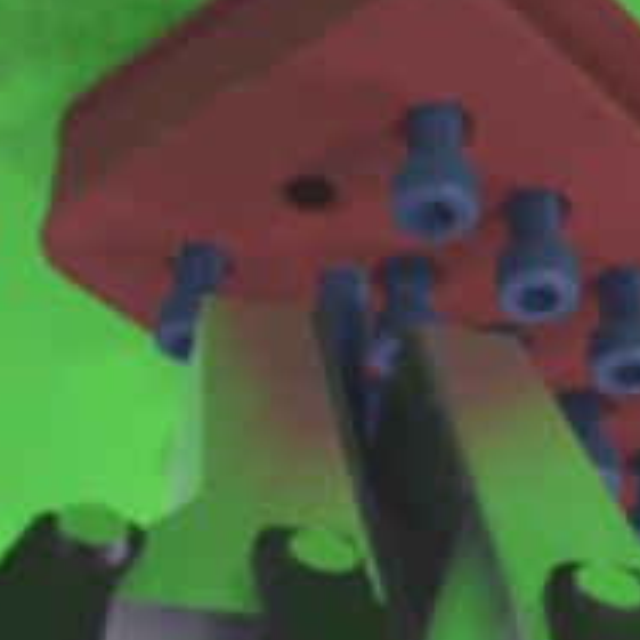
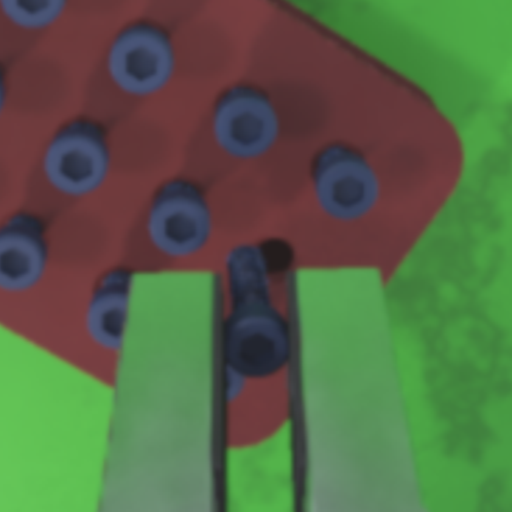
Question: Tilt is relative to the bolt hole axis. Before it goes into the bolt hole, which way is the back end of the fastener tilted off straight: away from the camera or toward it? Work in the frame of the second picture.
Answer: The back end is tilted 2.2° away from the camera.
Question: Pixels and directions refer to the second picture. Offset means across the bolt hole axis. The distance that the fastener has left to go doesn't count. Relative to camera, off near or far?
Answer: Near
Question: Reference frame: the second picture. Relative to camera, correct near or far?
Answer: Far
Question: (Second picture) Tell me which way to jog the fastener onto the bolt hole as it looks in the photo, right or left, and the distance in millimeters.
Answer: Right, 4.0 millimeters
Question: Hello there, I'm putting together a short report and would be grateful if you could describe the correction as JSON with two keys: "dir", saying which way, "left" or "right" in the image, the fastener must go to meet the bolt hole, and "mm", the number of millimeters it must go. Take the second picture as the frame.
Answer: {"dir": "right", "mm": 4.0}
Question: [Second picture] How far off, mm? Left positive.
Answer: 4.0 mm
